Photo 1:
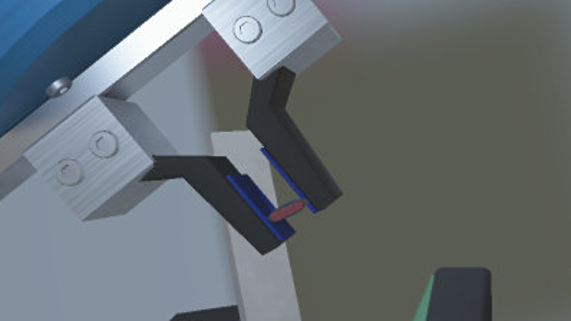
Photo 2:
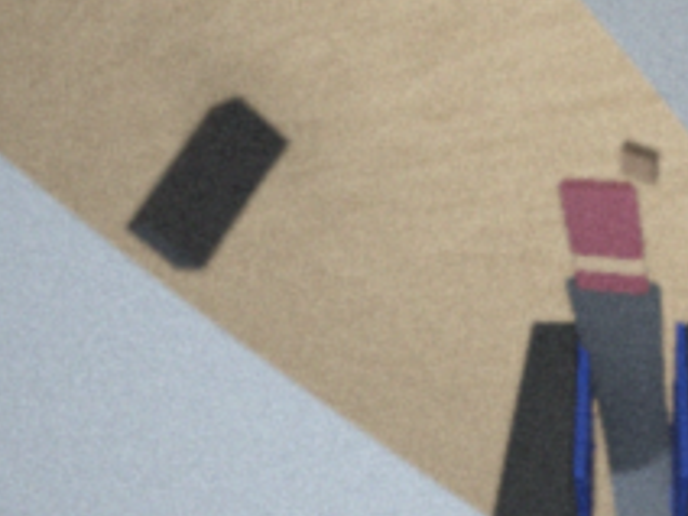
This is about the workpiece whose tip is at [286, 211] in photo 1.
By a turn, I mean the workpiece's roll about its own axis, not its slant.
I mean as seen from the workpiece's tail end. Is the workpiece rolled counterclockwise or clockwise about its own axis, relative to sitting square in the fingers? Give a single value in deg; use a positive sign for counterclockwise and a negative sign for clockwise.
14

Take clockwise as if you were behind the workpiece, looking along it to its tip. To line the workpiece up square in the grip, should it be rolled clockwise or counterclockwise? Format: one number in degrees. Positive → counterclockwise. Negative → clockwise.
-14

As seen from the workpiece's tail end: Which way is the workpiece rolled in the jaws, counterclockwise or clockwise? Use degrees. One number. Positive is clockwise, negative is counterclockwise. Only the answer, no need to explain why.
-14

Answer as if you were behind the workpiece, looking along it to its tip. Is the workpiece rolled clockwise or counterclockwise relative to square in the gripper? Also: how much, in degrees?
14° counterclockwise
